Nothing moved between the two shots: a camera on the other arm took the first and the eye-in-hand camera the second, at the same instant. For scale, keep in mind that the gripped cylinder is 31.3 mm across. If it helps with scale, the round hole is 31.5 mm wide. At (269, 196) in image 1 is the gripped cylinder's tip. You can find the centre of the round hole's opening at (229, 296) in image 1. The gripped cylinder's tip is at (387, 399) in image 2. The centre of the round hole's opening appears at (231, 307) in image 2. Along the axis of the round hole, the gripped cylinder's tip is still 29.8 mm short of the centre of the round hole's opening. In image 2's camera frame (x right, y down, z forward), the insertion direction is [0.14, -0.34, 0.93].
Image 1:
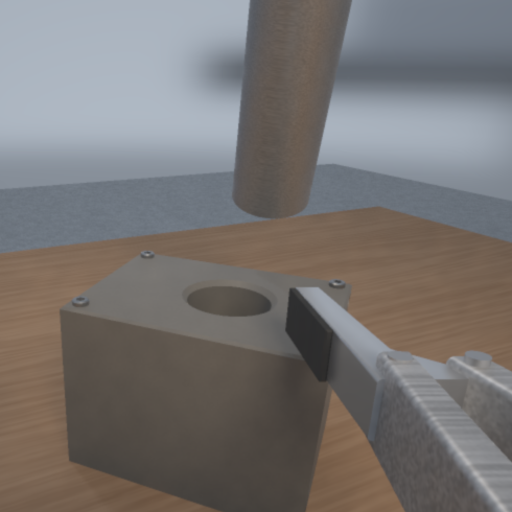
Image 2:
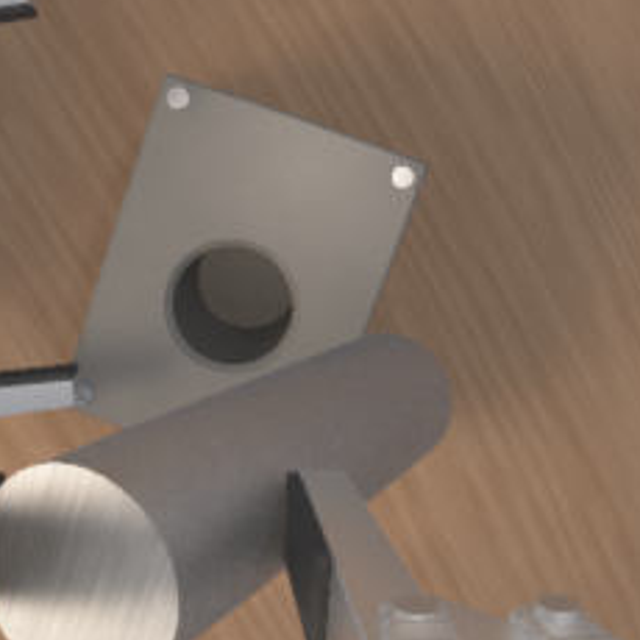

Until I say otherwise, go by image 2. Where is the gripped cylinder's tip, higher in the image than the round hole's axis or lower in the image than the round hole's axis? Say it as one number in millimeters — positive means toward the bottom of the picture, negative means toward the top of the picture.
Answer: 16
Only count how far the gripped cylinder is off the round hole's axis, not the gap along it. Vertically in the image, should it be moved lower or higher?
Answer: Higher
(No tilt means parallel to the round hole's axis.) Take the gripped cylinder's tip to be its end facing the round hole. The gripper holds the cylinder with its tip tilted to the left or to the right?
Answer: The tip is tilted to the right.
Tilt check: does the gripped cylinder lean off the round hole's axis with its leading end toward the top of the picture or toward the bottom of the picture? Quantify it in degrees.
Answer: down, 1°
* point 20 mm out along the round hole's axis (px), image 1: (233, 245)
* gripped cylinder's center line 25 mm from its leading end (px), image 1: (278, 140)
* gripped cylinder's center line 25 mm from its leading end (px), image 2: (351, 420)
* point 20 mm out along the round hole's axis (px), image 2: (225, 318)
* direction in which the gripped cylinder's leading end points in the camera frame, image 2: [0.50, -0.29, 0.82]
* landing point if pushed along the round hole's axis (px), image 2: (380, 373)
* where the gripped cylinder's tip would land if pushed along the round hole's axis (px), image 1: (262, 264)
